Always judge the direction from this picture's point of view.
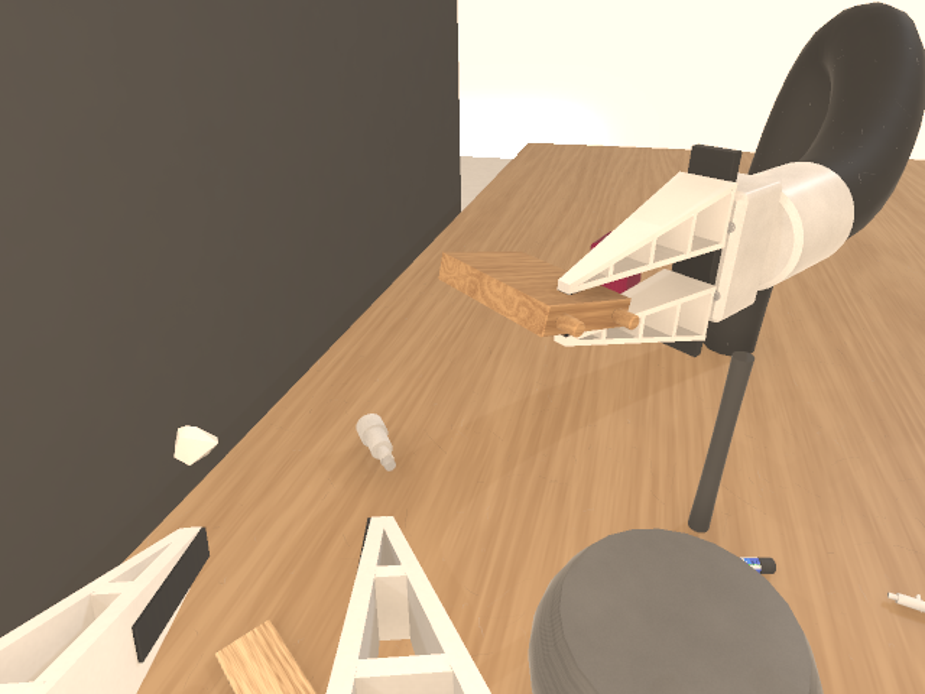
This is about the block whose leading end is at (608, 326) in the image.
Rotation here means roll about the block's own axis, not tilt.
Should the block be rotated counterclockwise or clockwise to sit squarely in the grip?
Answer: Counterclockwise
